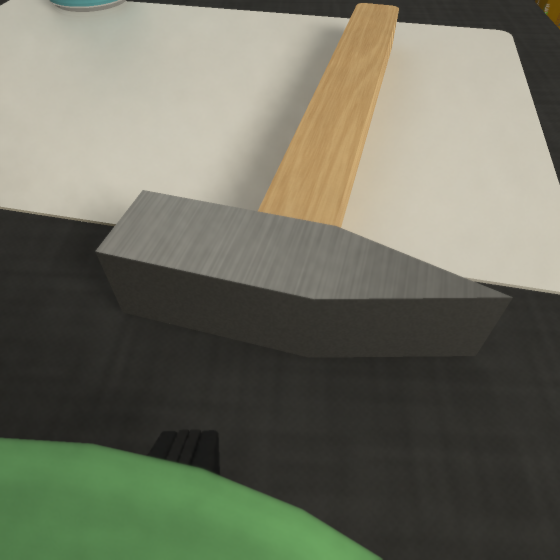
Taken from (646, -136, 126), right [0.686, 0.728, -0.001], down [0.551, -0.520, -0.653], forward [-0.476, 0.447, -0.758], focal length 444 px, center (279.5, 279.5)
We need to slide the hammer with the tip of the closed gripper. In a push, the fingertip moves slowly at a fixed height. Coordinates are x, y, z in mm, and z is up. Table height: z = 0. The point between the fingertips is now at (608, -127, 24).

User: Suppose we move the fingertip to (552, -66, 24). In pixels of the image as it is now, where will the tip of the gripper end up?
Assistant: (240, 217)

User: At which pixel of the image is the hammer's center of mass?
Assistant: (277, 251)

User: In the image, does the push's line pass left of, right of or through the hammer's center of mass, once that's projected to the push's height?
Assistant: Left of it

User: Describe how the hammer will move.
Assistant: It slides, and turns clockwise by about 10° (seen from above).
